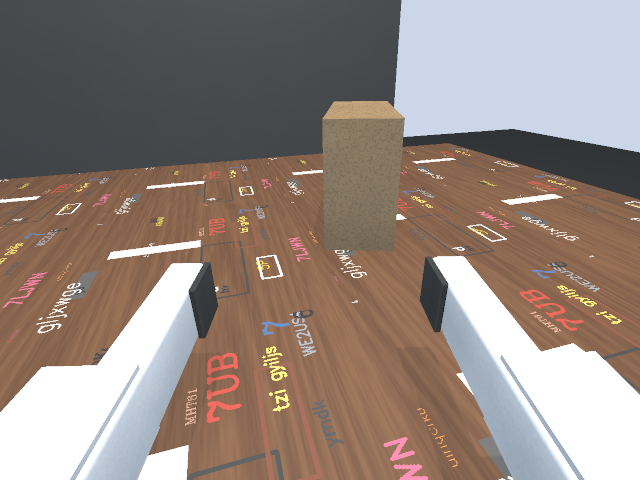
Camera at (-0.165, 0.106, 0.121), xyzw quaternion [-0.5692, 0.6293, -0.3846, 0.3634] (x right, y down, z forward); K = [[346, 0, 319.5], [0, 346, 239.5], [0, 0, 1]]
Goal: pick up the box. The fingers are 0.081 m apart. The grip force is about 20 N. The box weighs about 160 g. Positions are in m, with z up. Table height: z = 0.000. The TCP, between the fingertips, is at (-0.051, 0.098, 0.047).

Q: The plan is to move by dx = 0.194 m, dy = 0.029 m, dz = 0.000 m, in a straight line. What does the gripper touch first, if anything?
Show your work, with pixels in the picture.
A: Path of the gripper's tip: (318, 281) to (267, 164)
Height above the table: 0.047 m to 0.047 m
After 0.117 m, a finger hits the box at (358, 201).
Answer: The box
